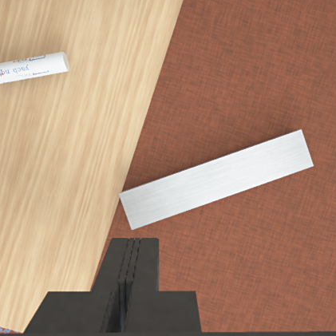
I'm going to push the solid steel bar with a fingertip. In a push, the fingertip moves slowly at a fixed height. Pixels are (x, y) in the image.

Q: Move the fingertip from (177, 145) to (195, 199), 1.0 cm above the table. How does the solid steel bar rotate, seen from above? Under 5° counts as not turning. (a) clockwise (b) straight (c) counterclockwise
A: c
